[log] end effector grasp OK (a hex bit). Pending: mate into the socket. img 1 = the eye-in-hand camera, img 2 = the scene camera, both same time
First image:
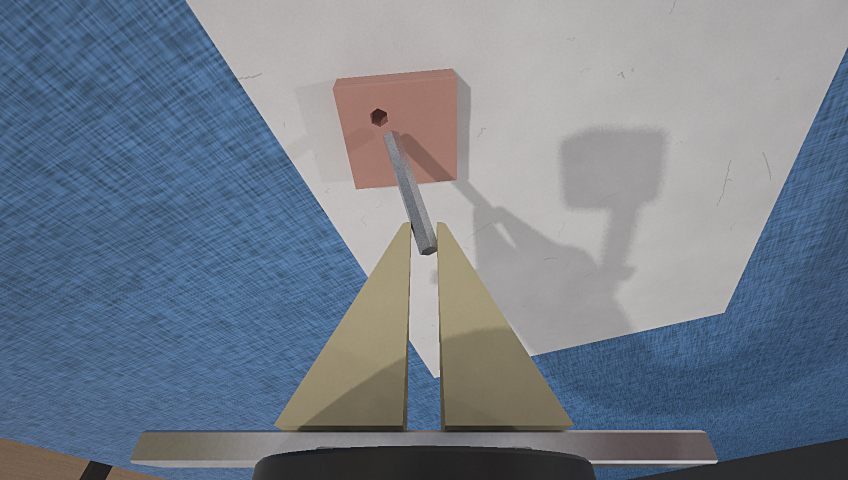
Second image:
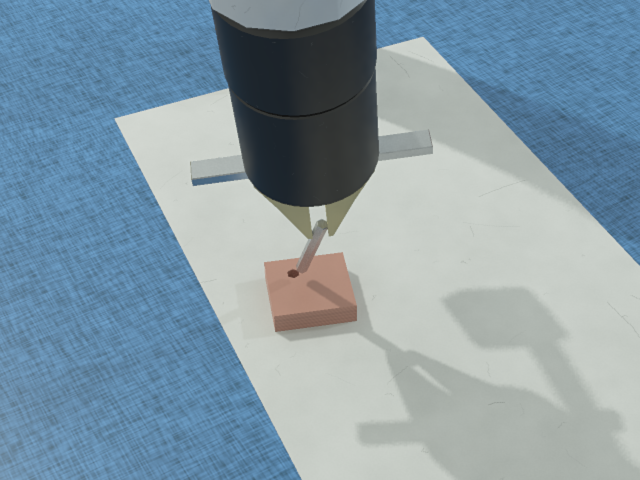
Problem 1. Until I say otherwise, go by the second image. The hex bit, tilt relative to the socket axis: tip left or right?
Left
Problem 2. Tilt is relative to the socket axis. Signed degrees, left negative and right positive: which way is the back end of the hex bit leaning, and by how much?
+13°
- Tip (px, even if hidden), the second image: (301, 268)
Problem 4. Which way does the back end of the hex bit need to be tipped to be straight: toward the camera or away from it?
The back end needs to be tipped away from the camera.
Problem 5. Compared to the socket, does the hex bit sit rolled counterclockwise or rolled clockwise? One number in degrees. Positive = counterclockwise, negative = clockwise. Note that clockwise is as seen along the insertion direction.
-4
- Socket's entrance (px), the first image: (379, 118)
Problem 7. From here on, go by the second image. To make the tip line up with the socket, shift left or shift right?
Left
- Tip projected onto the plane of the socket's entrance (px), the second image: (301, 277)
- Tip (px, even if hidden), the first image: (390, 136)
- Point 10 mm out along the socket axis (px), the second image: (292, 260)
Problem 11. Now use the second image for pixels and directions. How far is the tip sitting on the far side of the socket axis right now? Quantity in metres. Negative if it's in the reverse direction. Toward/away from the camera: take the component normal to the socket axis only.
-0.004
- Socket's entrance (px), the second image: (293, 273)
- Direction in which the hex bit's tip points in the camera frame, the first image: [-0.28, -0.84, 0.46]
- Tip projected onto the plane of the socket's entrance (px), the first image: (391, 128)
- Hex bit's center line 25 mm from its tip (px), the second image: (311, 248)
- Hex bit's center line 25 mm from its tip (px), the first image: (407, 184)
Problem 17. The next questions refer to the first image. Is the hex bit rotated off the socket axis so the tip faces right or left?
Left
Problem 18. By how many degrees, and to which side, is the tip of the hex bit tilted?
15° to the left
